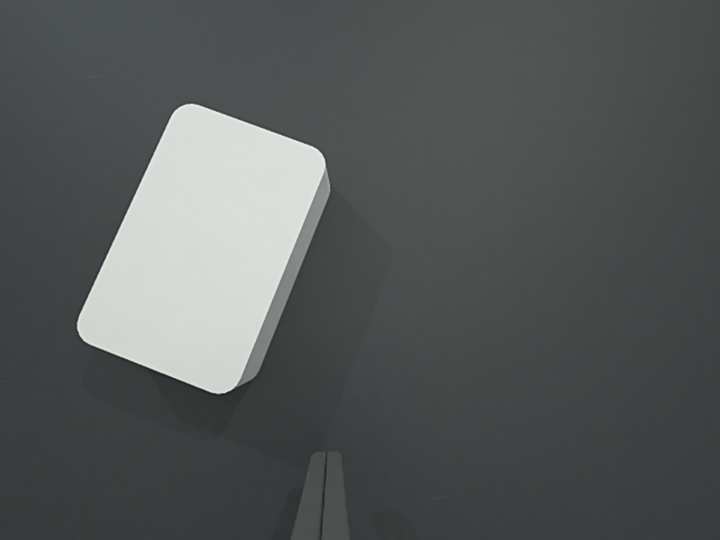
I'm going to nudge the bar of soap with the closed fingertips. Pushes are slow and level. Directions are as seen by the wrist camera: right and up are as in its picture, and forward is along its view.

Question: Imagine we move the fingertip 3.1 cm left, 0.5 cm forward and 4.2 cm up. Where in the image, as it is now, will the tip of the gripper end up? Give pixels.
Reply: (229, 315)

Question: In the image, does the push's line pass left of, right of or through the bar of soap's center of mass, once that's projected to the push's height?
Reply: Left of it

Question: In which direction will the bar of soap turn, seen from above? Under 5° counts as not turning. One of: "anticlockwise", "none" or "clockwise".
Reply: clockwise
